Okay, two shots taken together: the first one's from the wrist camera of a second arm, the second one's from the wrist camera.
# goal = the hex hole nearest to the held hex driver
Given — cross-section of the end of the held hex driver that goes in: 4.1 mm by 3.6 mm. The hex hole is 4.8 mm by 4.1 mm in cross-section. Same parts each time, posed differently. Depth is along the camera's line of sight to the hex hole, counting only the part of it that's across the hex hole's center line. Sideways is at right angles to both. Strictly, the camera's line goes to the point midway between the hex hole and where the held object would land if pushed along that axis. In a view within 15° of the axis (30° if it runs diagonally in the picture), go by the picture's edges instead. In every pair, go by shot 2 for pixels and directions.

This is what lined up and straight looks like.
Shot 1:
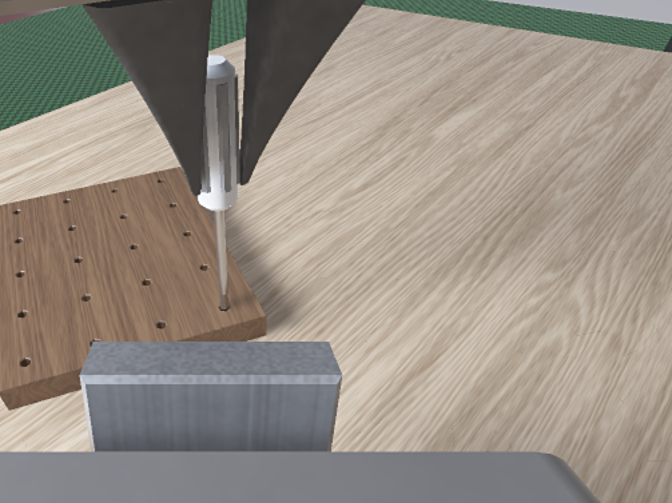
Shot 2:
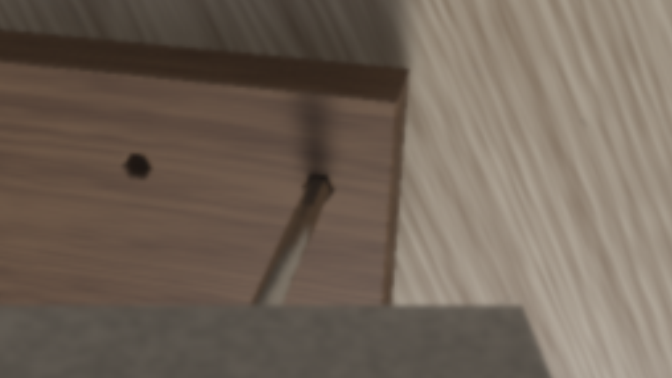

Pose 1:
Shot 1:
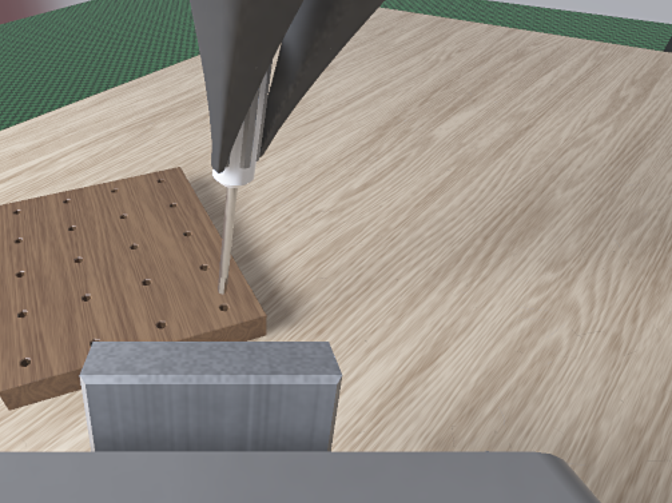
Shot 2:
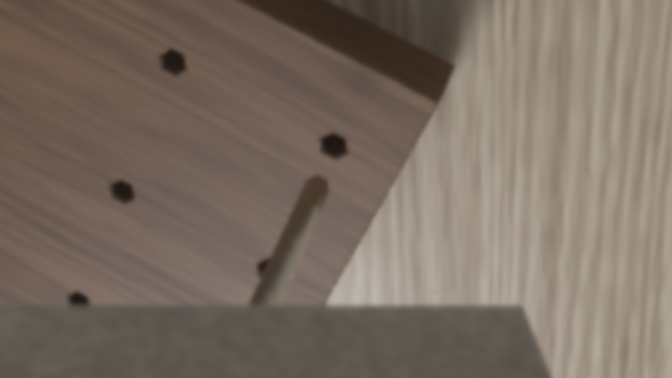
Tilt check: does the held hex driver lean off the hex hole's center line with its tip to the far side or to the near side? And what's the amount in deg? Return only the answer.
6 degrees to the far side

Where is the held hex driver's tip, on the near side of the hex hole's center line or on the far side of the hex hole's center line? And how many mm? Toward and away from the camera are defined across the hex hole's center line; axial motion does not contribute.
0.9 mm to the far side

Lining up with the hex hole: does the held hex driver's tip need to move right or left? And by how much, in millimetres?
0.9 mm left

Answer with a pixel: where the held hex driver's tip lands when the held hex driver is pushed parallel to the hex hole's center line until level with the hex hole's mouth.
x=336, y=152

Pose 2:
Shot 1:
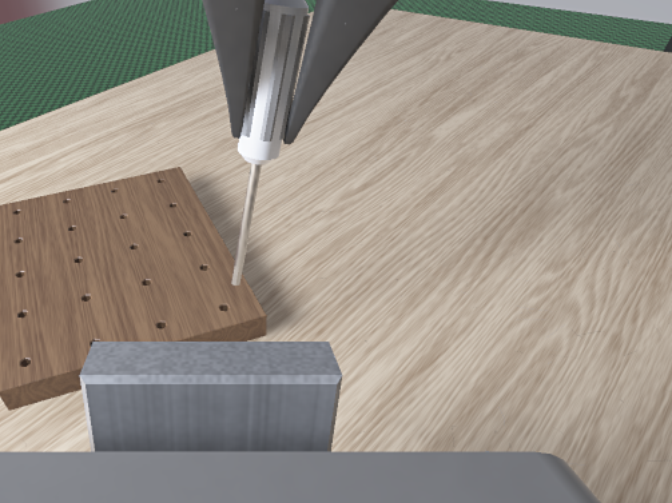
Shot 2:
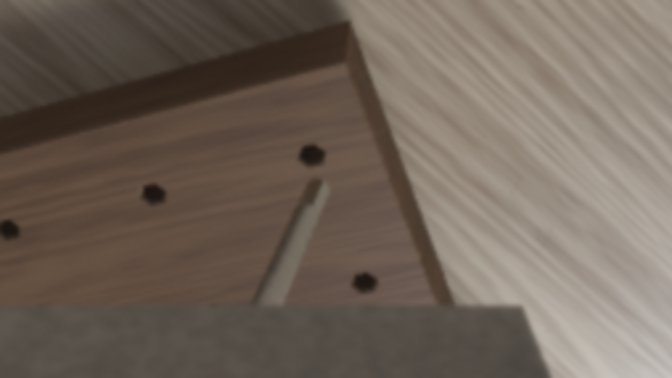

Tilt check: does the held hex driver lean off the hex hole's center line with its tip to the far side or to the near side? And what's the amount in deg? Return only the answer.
9 degrees to the far side

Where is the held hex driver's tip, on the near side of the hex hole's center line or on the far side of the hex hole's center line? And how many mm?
5.9 mm to the near side

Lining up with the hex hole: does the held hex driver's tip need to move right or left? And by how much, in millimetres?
1.9 mm left

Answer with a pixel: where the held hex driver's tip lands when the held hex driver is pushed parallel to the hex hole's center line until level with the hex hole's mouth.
x=325, y=129

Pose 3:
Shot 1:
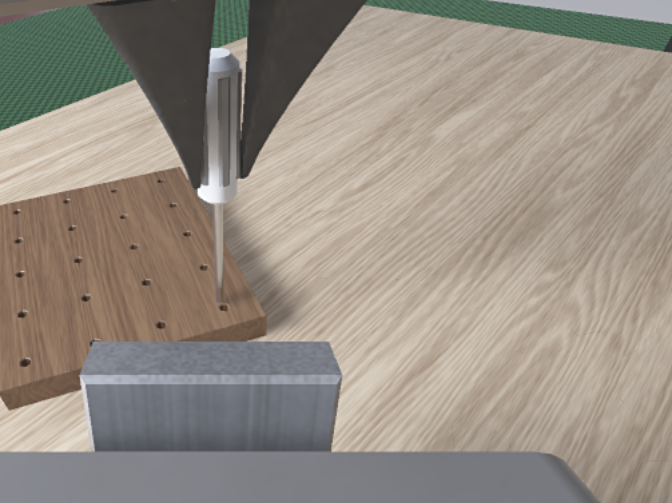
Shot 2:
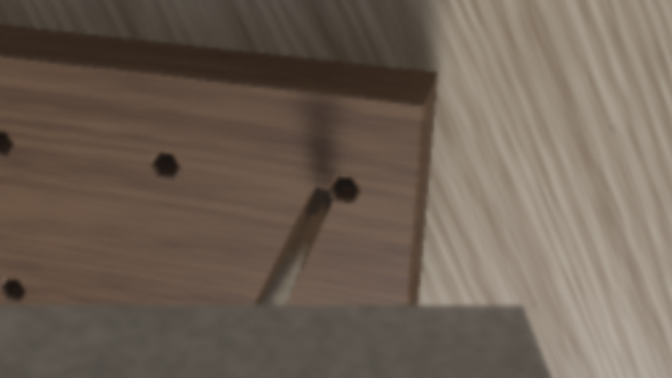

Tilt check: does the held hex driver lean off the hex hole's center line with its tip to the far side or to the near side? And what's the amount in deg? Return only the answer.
2 degrees to the far side

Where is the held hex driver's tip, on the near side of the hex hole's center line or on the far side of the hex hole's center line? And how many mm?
2.3 mm to the far side

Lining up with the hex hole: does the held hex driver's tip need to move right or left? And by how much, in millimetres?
2.8 mm right

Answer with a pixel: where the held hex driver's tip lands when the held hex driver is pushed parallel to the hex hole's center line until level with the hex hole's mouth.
x=323, y=192
